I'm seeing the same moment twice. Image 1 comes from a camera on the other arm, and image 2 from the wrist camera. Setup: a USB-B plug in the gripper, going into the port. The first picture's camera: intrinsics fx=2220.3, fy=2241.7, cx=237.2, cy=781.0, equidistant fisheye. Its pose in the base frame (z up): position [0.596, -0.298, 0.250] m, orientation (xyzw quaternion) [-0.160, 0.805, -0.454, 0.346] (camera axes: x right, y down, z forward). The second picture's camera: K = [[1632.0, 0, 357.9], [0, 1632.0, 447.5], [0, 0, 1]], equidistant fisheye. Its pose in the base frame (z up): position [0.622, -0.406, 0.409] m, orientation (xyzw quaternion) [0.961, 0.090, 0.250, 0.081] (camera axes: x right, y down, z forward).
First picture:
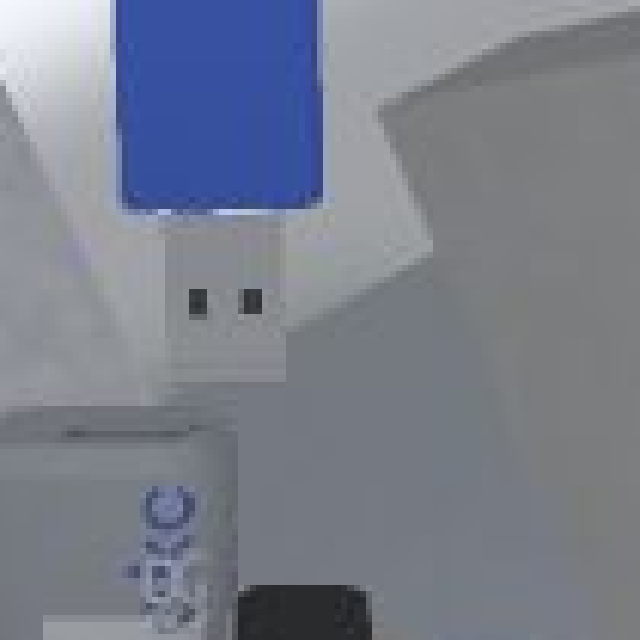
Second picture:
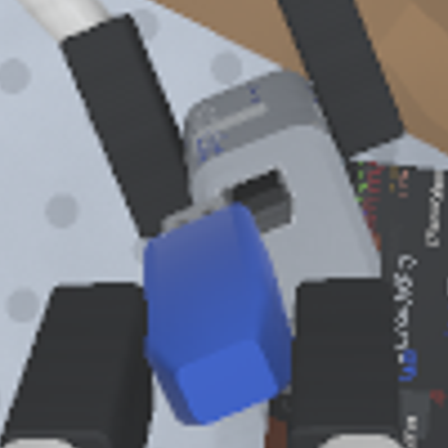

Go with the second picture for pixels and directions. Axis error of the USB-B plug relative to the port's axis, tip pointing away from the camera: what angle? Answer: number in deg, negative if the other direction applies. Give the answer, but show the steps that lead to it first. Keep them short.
If it were straight, the USB-B plug would be seen about 21° from end-on
It's seen about 16° from end-on
Its tail end leans 21 - 16 = 5° nearer to the camera, so its tip points further from the camera
Final answer: 5
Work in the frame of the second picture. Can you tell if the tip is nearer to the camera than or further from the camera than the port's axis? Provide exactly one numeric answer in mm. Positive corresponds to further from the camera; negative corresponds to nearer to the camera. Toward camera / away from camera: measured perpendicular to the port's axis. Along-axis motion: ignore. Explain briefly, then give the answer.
The second picture: tip at [204, 231], port at [260, 205]
The first picture: tip at [228, 375], port at [122, 434]
Let g be the gap along the axis, d the offset away from the second picture's camera, and s the offset to the right in the second picture
s ≈ -7.5 mm
In the second picture it looks 1.6 mm out along the axis: 0.35 g + 0.93 d + 0.05 s = 1.6
In the first picture it looks 3.9 mm out along the axis: 0.99 g + 0.12 d + 0.04 s = 3.9
Solving: g = 4.2 mm, d = 0.6 mm
Final answer: 0.6
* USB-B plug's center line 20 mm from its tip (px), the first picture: [219, 84]
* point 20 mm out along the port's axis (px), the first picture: [119, 145]
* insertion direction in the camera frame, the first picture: [0.00, 0.96, 0.28]
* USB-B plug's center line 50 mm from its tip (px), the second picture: [225, 371]
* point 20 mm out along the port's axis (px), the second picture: [274, 264]
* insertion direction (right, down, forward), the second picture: [-0.14, -0.48, 0.87]
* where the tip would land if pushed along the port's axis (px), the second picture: [202, 220]
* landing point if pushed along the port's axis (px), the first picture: [228, 435]
